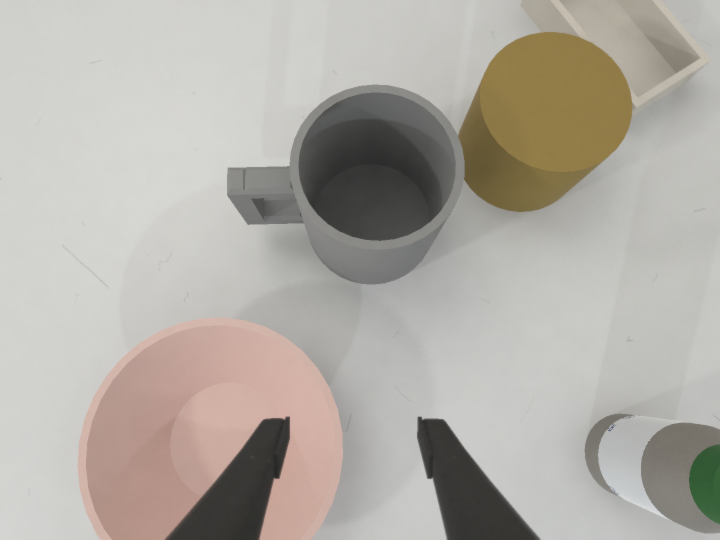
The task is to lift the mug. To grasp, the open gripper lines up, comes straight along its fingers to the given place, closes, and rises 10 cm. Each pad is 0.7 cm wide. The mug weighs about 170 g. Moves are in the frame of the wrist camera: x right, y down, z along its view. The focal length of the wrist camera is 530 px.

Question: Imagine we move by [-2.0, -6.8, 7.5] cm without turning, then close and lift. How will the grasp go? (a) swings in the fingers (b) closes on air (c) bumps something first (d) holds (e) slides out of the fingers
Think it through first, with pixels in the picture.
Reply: Open fingertips: [266, 214] and [351, 214]
Their height above the table: 5.7 cm
Way in: clear.
The fingers overlap it by 2.3 cm from their tips.
Width at the pads: 1.0 cm
Once gripped, the pads press on it about 10° from head-on.
Weight: about 170 g
Center of mass: [359, 201]
The pads can hold that.
Answer: d
